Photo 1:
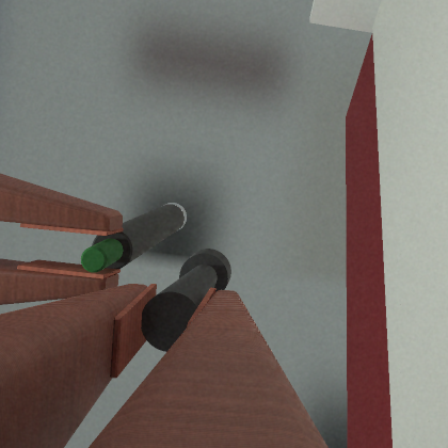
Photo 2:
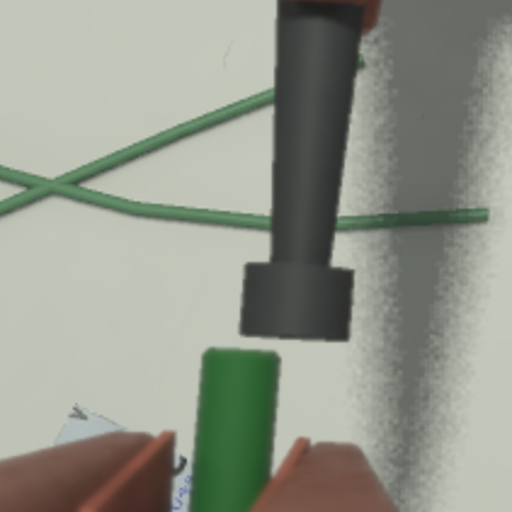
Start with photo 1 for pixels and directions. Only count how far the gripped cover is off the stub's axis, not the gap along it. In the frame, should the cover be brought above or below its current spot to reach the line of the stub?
Above
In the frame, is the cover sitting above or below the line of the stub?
Below
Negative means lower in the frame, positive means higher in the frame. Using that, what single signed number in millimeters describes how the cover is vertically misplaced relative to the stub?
-3.2 mm
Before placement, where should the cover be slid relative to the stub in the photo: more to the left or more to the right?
It should be slid more to the left.
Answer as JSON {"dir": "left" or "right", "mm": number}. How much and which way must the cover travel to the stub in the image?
{"dir": "left", "mm": 34.3}
